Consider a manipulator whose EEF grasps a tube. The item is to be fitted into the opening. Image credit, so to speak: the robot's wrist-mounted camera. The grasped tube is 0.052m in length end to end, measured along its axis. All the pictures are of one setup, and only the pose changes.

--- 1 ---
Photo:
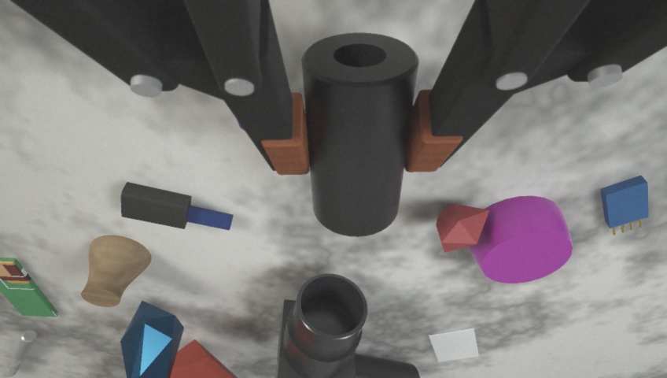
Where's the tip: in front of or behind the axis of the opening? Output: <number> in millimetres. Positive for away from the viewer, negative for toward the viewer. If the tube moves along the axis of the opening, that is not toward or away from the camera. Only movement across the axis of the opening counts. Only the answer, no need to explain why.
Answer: -2

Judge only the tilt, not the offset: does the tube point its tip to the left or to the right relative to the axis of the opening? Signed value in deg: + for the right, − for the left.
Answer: 12

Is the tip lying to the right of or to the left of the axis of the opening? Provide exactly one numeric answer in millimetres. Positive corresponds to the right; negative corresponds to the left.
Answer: -5

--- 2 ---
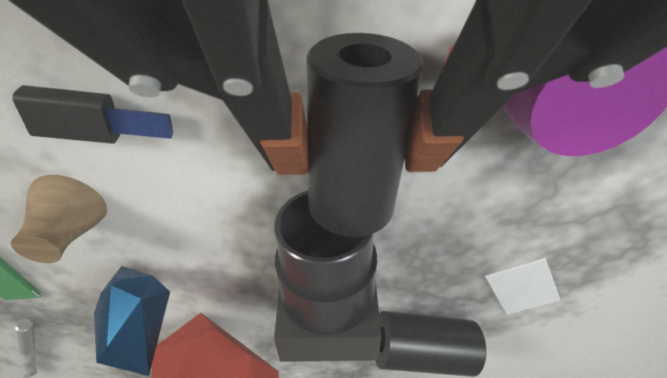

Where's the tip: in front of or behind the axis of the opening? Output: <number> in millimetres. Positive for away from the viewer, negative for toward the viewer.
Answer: 7

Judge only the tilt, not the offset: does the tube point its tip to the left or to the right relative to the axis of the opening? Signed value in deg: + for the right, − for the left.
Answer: -3

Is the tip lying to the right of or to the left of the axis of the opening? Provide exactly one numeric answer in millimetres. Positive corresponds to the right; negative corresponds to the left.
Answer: 9

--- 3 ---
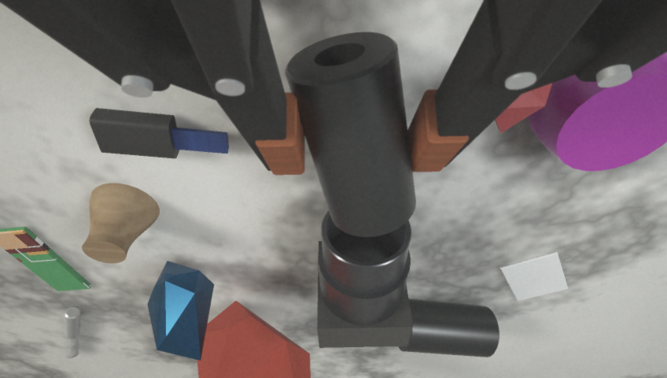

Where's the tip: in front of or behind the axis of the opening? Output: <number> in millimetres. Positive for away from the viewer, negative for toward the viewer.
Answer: -2

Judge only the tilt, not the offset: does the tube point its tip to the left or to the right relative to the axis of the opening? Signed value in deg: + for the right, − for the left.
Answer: 12

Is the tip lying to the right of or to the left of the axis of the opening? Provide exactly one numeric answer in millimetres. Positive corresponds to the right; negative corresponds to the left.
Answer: 1

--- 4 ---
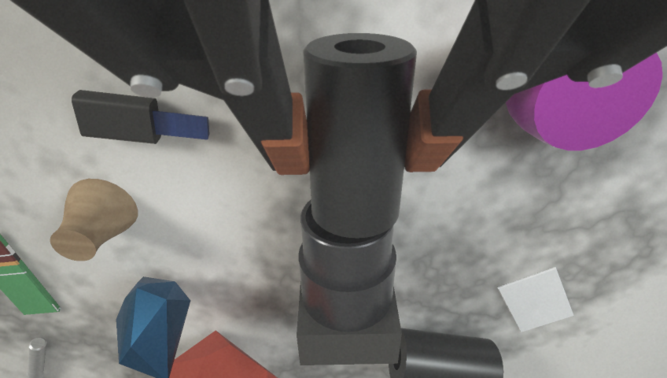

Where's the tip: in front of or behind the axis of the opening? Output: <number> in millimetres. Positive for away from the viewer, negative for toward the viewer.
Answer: -5

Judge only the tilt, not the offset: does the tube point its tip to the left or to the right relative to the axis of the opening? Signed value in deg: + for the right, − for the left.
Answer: -1

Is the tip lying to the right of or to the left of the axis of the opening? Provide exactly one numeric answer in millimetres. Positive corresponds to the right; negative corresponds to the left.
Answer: 3

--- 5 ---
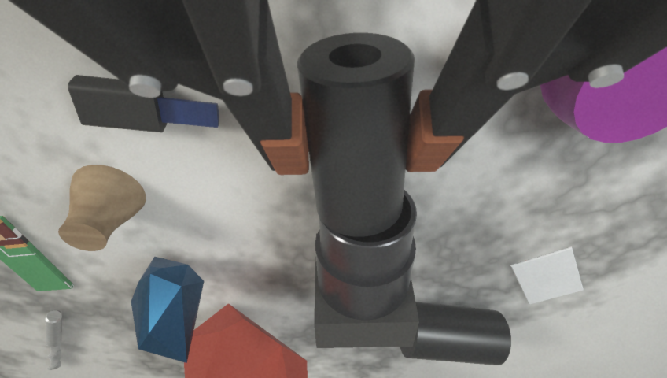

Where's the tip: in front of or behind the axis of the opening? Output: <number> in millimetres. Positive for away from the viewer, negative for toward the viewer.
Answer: 1

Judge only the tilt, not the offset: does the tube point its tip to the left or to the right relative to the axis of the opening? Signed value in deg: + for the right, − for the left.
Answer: 3

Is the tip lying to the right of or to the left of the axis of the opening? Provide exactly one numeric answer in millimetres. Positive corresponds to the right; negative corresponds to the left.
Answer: -3

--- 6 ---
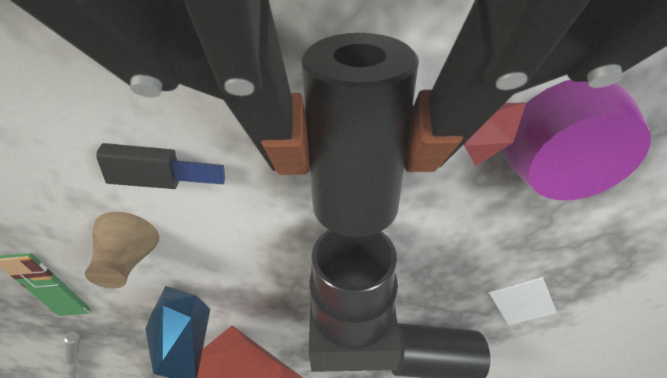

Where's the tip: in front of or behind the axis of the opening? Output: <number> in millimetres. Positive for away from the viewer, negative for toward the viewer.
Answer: 0

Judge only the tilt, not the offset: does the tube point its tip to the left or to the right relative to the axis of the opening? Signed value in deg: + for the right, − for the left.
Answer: 0

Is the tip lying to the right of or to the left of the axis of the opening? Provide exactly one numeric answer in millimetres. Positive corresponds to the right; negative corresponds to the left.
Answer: 0

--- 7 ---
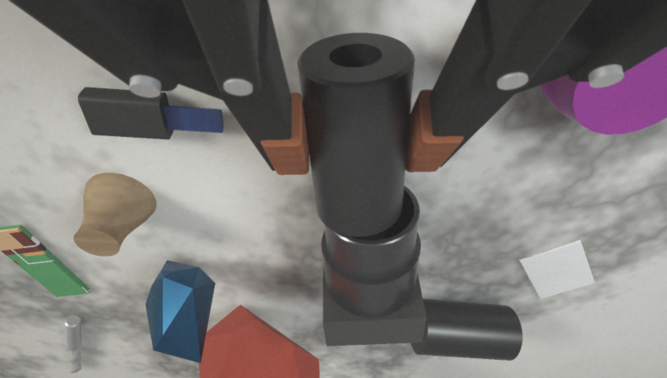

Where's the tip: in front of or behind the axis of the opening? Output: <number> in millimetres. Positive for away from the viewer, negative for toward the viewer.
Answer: -1

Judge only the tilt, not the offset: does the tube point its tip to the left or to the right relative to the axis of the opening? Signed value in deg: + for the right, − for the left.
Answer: 0

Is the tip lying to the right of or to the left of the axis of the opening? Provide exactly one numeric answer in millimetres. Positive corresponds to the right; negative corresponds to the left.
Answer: -4

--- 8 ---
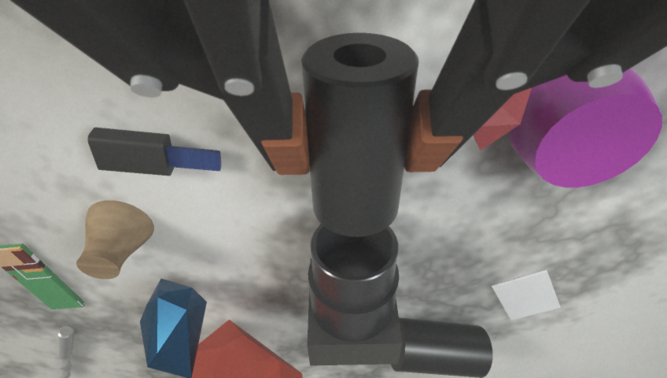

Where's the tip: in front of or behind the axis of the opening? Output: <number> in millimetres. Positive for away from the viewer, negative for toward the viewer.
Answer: 0

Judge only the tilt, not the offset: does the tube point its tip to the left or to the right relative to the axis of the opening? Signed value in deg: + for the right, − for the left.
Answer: 0

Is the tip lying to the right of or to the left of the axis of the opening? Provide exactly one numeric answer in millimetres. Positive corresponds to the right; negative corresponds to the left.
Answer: 0
